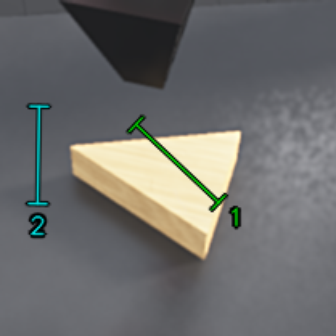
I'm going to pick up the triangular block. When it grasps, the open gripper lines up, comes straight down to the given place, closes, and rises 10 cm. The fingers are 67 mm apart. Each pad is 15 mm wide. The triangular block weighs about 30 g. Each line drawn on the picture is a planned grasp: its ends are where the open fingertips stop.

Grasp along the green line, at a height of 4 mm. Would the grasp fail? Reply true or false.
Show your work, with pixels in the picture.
Open fingertips: (135, 124) and (218, 202)
Way in: a finger hits the triangular block at (210, 188).
Answer: true
